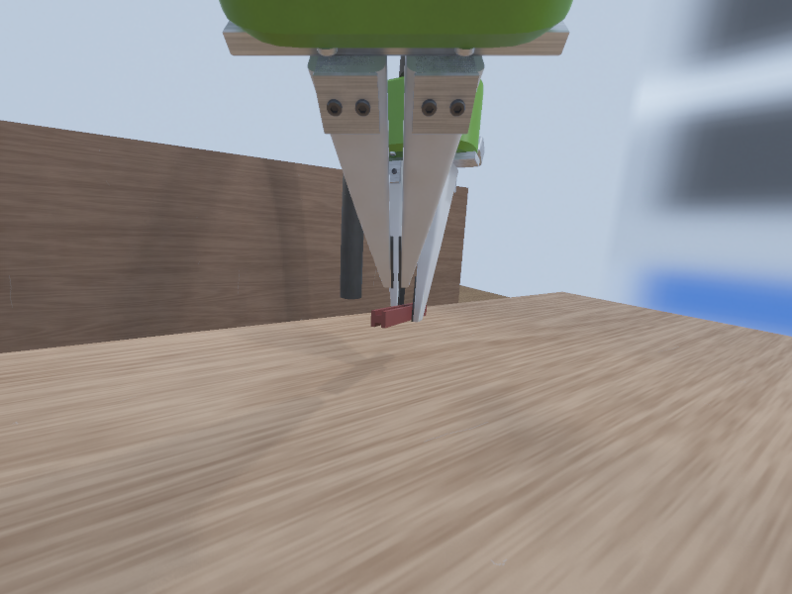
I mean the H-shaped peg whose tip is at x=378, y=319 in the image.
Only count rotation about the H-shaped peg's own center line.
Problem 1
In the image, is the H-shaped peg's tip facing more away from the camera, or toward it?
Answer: toward
